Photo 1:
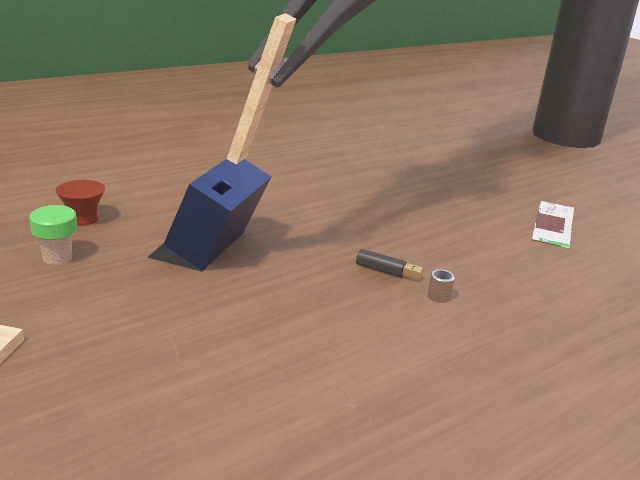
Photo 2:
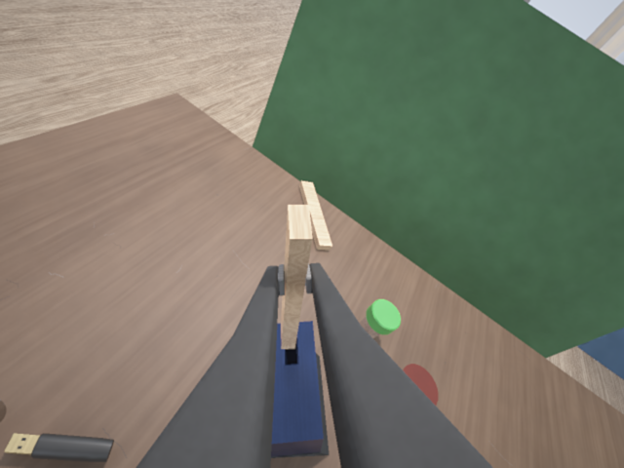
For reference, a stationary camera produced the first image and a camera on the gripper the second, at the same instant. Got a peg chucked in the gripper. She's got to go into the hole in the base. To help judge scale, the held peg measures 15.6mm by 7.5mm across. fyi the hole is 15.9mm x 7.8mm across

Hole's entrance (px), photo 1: (222, 186)
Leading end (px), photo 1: (236, 158)
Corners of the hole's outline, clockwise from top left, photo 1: (211, 187), (222, 179), (232, 185), (221, 194)
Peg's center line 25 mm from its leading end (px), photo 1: (248, 124)
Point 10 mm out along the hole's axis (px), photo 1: (227, 175)
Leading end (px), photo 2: (287, 335)
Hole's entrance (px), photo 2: (290, 350)
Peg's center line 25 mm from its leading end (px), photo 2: (289, 315)
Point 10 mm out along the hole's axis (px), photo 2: (290, 344)
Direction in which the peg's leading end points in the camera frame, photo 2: [-0.10, 0.64, 0.76]
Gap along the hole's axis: 25.0 mm
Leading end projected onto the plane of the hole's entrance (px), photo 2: (289, 351)
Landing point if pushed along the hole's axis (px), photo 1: (223, 187)

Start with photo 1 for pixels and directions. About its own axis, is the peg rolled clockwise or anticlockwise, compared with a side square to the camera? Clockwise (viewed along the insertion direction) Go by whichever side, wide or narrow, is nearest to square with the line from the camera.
Clockwise

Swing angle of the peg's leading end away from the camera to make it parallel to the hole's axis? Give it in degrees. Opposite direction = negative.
1

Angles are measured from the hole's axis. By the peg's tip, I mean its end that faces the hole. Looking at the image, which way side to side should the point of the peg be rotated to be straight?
Left

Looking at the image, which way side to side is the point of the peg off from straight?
Right
